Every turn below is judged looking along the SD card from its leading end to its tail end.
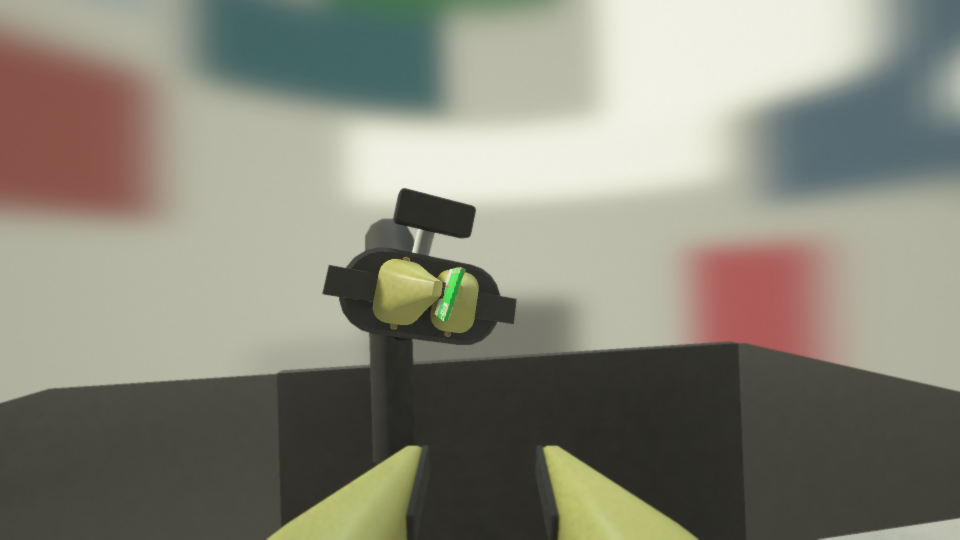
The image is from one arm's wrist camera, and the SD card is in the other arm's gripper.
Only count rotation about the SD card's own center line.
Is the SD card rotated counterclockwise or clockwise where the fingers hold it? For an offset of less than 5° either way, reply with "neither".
Clockwise
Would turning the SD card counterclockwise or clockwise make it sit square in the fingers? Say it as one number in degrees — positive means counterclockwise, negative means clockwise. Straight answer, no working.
8
